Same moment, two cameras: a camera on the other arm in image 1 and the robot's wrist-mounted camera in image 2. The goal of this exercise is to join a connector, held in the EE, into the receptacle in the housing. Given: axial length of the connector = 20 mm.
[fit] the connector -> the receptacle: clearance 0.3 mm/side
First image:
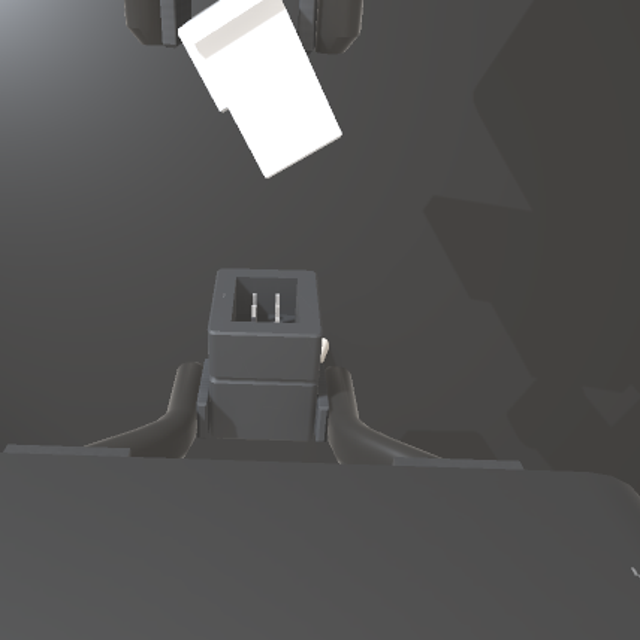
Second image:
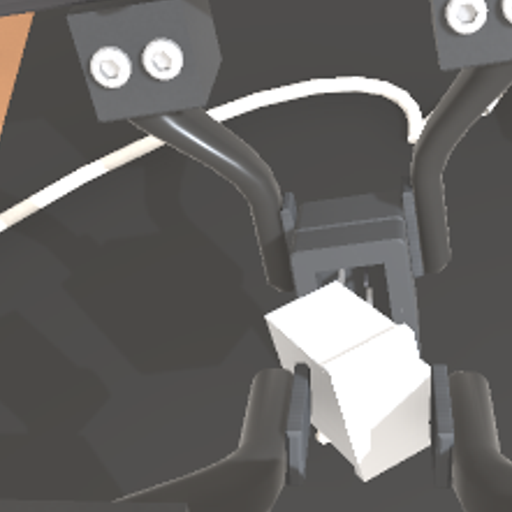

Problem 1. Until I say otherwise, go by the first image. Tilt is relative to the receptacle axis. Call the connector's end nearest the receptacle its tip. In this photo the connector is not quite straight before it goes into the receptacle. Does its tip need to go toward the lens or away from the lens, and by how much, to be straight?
Away from the lens, 2°
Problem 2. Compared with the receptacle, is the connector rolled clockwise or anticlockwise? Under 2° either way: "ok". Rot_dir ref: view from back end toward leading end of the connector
anticlockwise
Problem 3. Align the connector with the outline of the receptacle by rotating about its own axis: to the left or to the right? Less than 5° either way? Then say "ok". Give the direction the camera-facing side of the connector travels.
left
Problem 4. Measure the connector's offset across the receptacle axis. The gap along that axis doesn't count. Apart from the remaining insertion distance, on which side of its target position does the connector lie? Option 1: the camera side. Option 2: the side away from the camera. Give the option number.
1
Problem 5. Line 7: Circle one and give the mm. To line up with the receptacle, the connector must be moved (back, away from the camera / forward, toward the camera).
Back, away from the camera, 10.2 mm
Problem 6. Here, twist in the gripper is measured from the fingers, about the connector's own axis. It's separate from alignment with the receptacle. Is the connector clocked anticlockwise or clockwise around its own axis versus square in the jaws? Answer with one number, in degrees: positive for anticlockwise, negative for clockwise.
16
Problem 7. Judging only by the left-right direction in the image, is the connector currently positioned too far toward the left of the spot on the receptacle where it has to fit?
No
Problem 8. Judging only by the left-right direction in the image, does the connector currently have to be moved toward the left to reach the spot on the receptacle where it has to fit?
Yes
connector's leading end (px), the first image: (297, 145)
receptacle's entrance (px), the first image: (266, 298)
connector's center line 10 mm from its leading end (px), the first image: (262, 75)
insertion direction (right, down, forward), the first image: [-0.01, 0.80, 0.60]
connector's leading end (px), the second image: (315, 345)
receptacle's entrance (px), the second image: (356, 312)
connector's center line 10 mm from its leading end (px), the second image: (349, 375)
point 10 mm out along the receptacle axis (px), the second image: (355, 340)
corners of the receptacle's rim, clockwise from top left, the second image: (314, 272), (384, 263), (397, 350), (330, 358)
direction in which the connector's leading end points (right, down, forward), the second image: [-0.47, -0.43, 0.77]
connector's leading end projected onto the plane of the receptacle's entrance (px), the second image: (325, 258)
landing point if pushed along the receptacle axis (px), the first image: (287, 329)
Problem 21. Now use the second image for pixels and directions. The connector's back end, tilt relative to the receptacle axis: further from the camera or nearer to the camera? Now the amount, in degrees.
nearer, 5°
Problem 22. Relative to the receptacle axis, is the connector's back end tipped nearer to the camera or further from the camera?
nearer
